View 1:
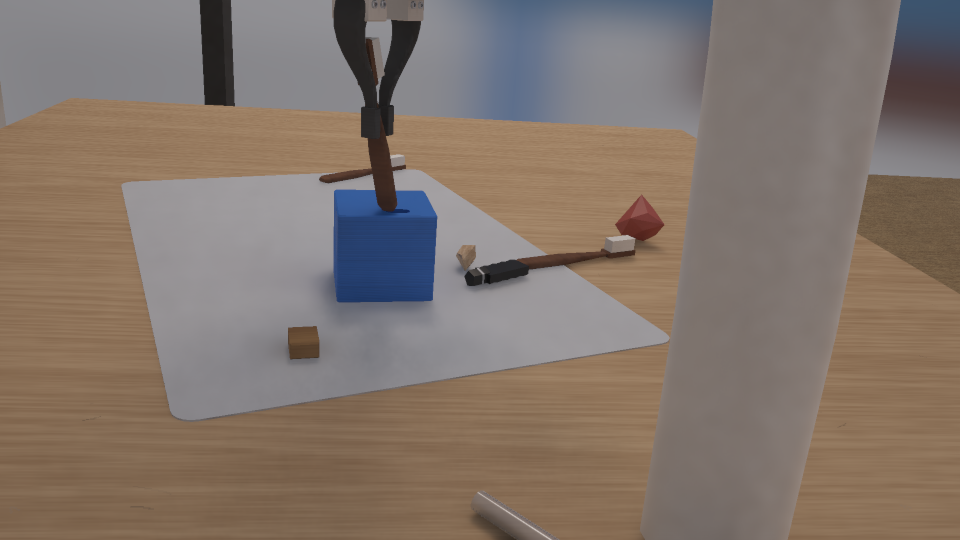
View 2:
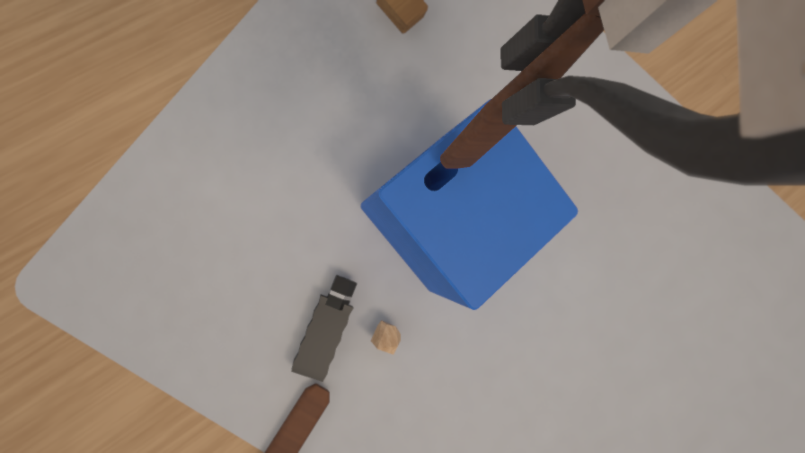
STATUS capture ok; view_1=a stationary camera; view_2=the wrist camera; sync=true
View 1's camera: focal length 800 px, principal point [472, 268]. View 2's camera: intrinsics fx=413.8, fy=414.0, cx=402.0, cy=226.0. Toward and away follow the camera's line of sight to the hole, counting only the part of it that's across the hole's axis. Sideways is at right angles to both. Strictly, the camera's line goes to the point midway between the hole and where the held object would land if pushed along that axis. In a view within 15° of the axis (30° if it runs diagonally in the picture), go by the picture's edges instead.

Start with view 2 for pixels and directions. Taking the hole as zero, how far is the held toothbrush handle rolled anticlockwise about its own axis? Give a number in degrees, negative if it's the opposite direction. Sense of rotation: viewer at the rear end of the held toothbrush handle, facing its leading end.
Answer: -36
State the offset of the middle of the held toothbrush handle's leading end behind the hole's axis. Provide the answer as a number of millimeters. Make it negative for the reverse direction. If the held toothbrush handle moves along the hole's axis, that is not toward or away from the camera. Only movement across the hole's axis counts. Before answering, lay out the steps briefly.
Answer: View 2: leading end at [452, 164], hole at [441, 174]
View 1: leading end at [388, 209], hole at [397, 211]
Let g be the gap along the axis, d the offset away from view 2's camera, and s the offset downward in view 2
s ≈ -1.5 mm
In view 2 it looks 5.5 mm out along the axis: 0.34 g + 0.94 d + 0.01 s = 5.5
In view 1 it looks 0.4 mm out along the axis: 0.96 g + 0.03 d + 0.29 s = 0.4
Solving: g = 0.7 mm, d = 5.6 mm
So: 5.6
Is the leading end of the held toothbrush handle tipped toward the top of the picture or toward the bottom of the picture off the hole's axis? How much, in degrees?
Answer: Down, 9°
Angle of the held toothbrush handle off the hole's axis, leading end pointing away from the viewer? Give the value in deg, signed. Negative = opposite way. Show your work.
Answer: Leading end at [452, 164]
50 mm back along its center line: [528, 88]
If it were straight, that would be at [520, 128]
The difference has a component of 28.0 px away from the viewer
At about 3.55 px/mm, that's 28.0 / 3.55 = 7.9 mm
Its rear end leans asin(7.9 / 50) = 9° that way, so its leading end points toward the viewer
So: -9
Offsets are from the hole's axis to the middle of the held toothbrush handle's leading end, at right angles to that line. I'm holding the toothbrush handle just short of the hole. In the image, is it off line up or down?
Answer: up
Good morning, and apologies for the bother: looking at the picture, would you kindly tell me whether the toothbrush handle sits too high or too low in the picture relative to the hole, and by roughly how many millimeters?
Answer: Too high, by 1.5 mm
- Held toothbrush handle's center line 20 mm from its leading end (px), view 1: [383, 179]
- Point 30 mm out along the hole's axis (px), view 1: [399, 162]
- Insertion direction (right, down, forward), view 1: [-0.07, 0.93, 0.35]
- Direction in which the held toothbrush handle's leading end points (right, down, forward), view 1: [0.09, 0.86, 0.50]
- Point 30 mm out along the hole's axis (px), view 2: [472, 158]
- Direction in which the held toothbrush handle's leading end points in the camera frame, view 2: [-0.27, 0.25, 0.93]
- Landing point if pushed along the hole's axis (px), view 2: [452, 164]
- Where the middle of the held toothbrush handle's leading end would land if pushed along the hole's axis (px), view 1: [388, 211]
